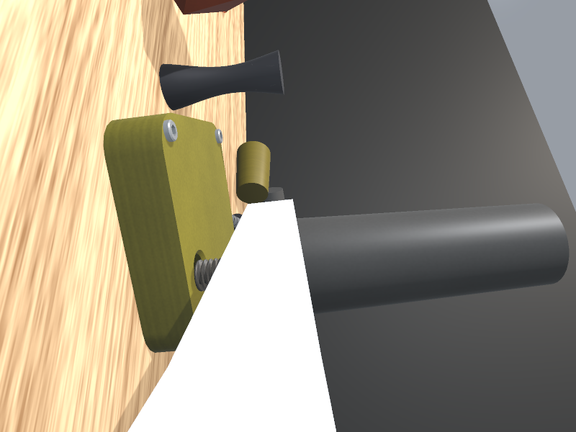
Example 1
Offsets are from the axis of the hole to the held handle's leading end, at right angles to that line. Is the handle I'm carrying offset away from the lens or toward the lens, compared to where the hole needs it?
It's offset toward the lens.
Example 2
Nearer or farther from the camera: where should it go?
farther
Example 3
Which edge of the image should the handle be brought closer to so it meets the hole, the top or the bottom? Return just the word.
top
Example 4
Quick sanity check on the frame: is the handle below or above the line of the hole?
Below
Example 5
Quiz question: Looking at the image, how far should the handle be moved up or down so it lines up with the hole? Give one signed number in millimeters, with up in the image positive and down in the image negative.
+1.5 mm
